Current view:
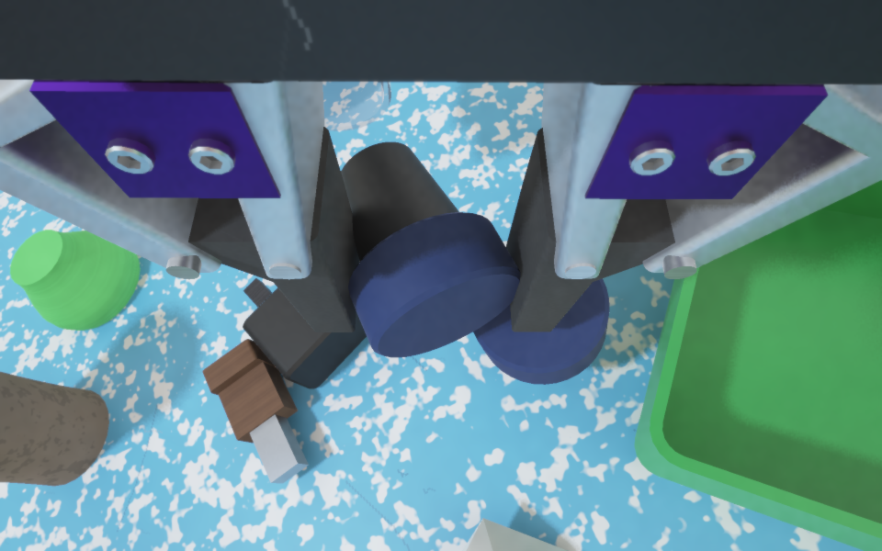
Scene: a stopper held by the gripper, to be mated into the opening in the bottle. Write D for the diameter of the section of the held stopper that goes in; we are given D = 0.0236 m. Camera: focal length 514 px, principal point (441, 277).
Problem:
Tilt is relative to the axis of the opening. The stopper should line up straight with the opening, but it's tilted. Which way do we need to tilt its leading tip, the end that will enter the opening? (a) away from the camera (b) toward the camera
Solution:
b

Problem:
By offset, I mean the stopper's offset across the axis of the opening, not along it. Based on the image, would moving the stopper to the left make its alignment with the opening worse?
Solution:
No

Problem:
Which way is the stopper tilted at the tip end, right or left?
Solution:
Left
